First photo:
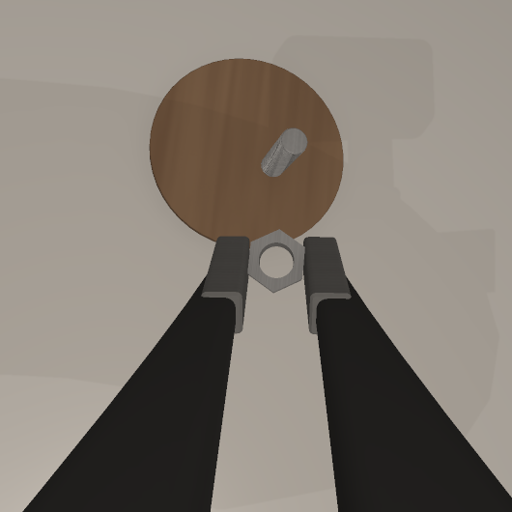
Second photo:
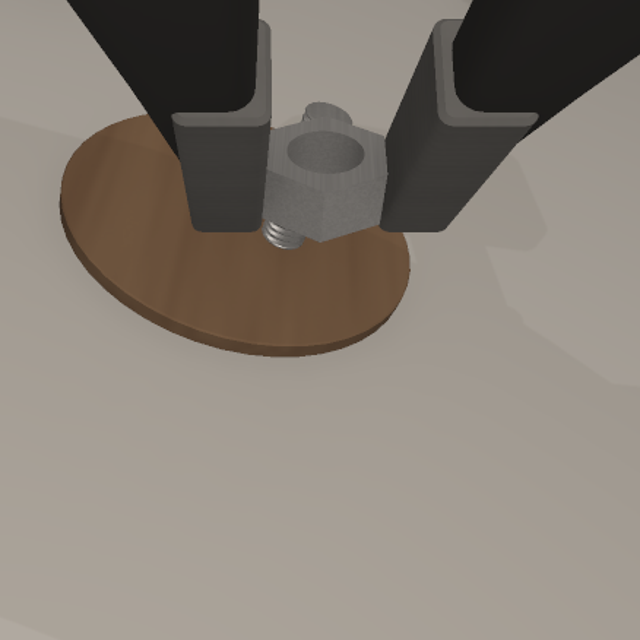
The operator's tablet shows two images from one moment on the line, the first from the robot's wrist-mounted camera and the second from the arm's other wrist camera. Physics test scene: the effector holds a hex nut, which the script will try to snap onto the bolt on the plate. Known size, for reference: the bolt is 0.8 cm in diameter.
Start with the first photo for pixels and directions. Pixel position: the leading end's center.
x=276, y=263
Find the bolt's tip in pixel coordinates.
x=294, y=140
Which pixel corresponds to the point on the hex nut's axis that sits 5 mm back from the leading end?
x=276, y=261
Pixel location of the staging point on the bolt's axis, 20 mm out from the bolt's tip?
x=318, y=113
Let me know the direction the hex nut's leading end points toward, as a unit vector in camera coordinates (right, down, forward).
[0.01, 0.21, 0.98]
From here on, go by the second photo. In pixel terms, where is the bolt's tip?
x=329, y=114
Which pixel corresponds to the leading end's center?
x=320, y=203
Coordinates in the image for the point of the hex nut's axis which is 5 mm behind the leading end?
x=324, y=165
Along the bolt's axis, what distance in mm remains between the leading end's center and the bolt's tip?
7.6 mm
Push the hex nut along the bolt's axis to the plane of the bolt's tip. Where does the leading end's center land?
x=299, y=252
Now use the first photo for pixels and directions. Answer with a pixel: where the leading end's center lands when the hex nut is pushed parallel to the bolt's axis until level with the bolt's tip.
x=268, y=265
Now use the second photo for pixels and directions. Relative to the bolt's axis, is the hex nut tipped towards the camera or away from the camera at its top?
Towards
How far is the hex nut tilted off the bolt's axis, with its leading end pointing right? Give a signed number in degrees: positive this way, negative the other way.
14.2
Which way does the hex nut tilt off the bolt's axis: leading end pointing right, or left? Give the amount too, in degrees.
Right, 14.2 degrees
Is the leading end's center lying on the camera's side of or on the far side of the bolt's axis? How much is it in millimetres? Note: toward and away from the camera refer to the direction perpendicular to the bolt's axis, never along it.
Camera's side, 35.8 mm
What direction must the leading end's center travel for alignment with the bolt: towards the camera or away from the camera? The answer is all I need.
Away
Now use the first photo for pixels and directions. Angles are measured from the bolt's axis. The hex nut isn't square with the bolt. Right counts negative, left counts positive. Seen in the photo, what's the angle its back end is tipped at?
14.8°
